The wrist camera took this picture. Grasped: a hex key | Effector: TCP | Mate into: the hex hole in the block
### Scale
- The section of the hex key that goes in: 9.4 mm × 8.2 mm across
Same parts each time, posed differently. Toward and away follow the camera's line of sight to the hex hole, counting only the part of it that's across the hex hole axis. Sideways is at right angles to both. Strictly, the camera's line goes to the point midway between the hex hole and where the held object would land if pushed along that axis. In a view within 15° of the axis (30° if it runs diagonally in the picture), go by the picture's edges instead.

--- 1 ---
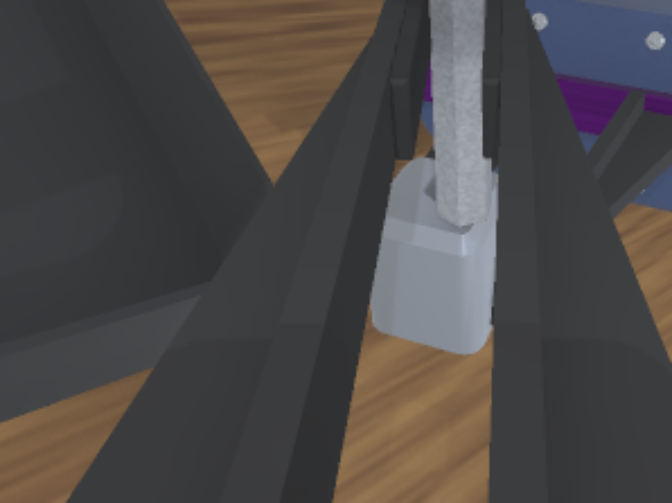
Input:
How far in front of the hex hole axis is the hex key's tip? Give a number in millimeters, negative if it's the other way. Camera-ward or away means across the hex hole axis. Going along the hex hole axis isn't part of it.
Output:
7
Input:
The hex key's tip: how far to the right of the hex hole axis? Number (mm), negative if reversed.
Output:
2
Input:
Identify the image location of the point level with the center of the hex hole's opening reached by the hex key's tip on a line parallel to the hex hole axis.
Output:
[464, 214]

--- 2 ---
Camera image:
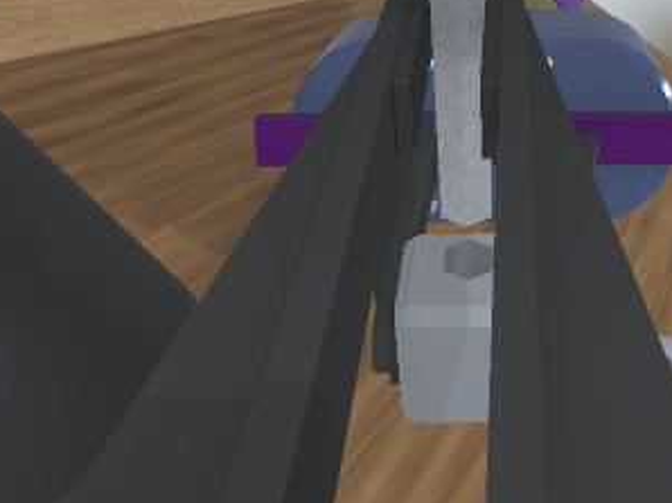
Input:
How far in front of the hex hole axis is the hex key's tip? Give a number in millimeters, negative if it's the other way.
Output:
0
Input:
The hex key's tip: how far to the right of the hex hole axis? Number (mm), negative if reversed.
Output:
0
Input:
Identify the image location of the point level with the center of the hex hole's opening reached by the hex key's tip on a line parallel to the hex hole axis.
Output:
[468, 259]

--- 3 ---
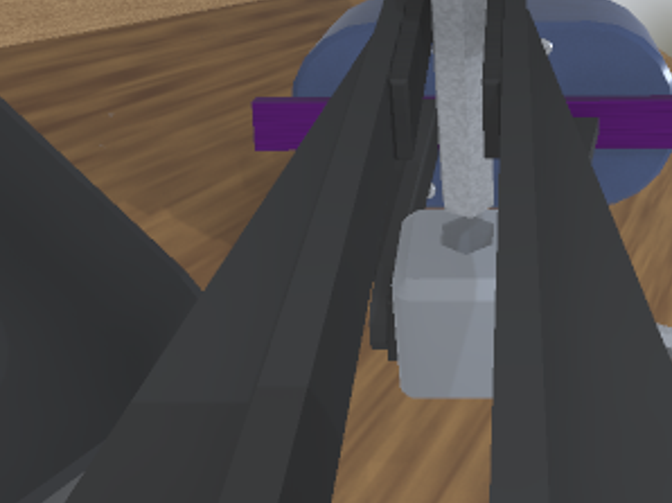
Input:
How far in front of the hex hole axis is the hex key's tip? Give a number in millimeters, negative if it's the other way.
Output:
-2
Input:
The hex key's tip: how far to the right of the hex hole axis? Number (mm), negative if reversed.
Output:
0
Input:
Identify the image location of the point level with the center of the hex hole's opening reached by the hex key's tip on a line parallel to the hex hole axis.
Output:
[468, 226]

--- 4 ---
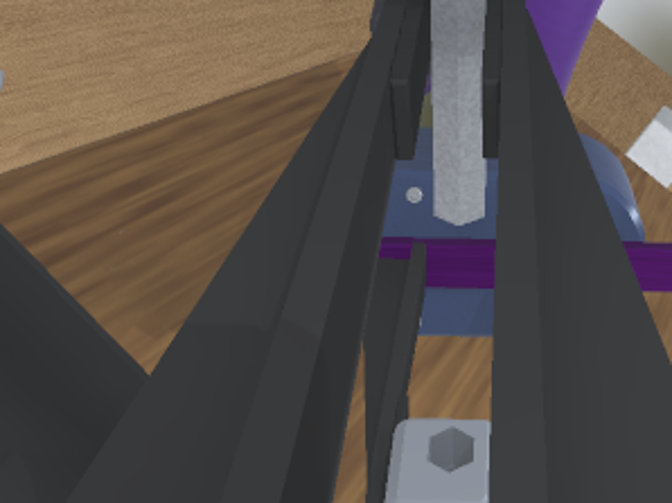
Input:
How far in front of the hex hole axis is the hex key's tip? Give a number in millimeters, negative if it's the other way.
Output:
0
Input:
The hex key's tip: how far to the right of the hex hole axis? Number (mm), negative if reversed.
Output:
2
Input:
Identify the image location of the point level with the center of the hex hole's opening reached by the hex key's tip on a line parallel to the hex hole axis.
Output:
[460, 448]

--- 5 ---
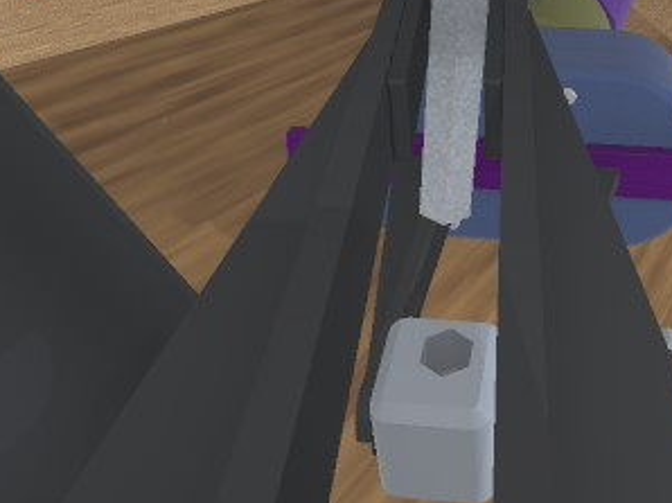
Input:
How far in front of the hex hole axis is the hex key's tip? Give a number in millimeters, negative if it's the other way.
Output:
-6
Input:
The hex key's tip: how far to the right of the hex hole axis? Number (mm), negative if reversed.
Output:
2
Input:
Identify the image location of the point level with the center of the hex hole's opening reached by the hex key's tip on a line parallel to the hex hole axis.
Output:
[454, 324]

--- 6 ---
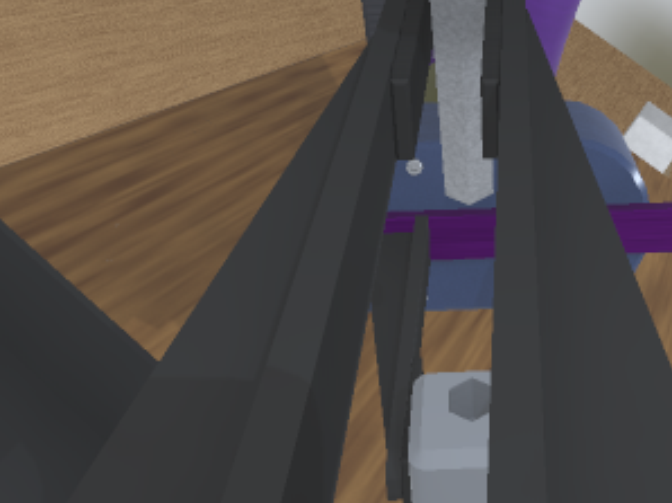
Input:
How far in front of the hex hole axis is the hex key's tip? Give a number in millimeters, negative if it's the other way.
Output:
-4
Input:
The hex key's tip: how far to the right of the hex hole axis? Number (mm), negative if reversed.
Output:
1
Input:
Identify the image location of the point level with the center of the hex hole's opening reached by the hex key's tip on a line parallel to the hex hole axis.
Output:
[476, 381]

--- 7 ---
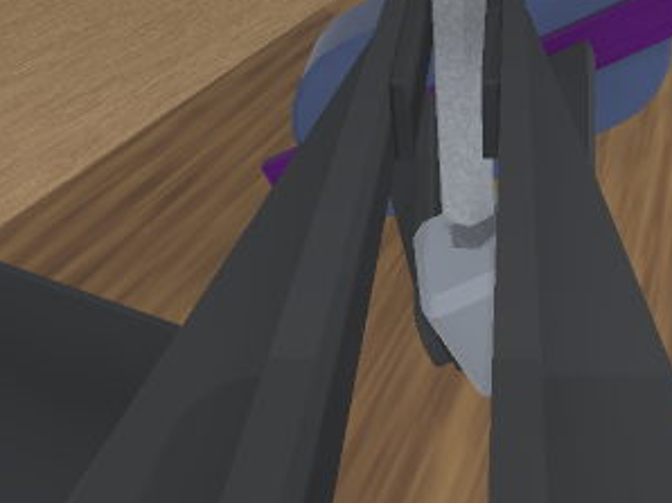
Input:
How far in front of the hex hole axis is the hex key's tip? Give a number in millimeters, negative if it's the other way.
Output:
-2
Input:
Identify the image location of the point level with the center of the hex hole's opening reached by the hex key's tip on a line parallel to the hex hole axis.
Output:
[472, 220]

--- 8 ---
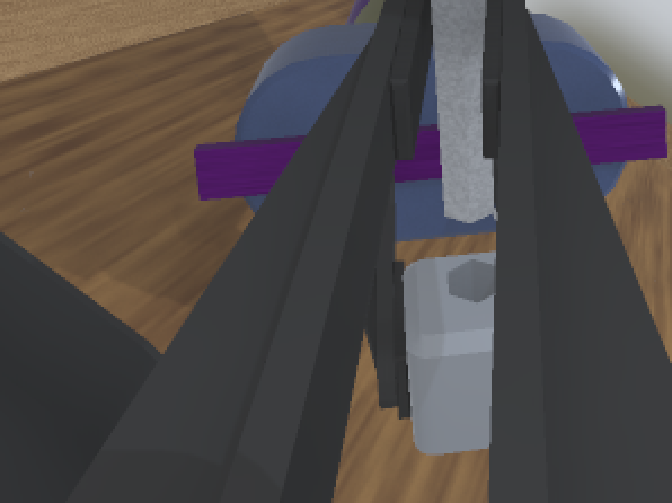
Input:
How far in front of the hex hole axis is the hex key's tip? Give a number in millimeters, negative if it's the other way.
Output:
-7
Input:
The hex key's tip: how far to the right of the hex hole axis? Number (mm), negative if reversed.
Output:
-1
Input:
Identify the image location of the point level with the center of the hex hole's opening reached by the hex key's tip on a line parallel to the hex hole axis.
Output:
[470, 252]
